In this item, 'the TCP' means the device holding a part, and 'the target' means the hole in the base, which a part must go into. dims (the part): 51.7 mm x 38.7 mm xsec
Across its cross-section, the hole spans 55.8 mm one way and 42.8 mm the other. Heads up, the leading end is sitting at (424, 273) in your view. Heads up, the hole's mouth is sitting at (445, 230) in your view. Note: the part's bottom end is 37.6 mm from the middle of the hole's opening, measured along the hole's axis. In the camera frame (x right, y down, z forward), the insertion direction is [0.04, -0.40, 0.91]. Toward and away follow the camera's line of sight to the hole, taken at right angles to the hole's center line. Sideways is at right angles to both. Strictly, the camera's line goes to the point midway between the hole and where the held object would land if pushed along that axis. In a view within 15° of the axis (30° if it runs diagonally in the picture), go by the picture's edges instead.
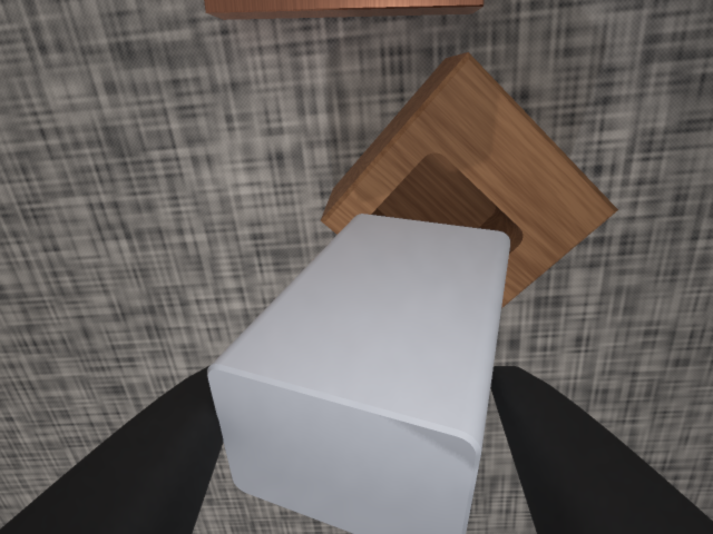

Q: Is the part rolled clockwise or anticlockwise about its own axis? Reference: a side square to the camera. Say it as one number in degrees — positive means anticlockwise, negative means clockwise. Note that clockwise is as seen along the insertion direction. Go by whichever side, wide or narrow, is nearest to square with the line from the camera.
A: 18

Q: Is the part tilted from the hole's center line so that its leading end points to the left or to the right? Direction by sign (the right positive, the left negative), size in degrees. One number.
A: 19

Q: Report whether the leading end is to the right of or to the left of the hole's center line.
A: Left

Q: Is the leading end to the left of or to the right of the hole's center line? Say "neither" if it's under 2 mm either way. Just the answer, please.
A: Left

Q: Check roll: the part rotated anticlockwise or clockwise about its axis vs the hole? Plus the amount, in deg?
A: Anticlockwise, 41°

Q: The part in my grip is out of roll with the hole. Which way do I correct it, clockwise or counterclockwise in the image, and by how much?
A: Clockwise, by 41°.

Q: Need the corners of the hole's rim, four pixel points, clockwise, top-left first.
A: (434, 146), (529, 236), (454, 303), (361, 224)

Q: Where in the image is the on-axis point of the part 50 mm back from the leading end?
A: (379, 367)

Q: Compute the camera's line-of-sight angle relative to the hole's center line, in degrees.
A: 21°

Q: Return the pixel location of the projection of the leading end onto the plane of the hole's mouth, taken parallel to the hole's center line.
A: (415, 236)
